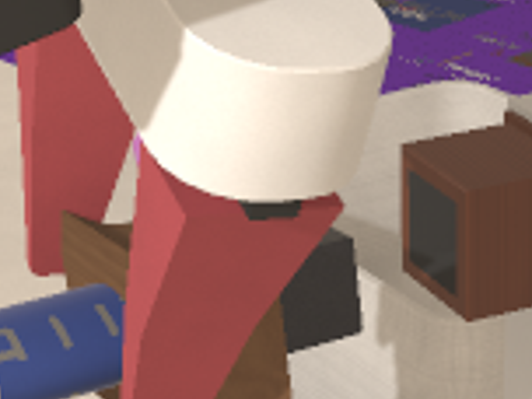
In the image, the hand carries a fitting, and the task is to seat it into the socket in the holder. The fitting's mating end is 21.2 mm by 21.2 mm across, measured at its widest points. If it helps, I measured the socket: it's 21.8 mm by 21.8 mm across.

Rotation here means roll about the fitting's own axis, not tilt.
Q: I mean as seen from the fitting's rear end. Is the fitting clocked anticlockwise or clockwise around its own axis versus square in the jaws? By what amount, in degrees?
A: Anticlockwise, 23 degrees
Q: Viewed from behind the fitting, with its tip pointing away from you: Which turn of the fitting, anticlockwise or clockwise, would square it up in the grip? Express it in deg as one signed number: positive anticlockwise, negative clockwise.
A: -23
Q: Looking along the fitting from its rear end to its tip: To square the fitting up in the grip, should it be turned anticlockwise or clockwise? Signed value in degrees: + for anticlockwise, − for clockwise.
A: -23
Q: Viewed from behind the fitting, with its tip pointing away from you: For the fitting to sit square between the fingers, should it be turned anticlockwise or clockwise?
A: Clockwise
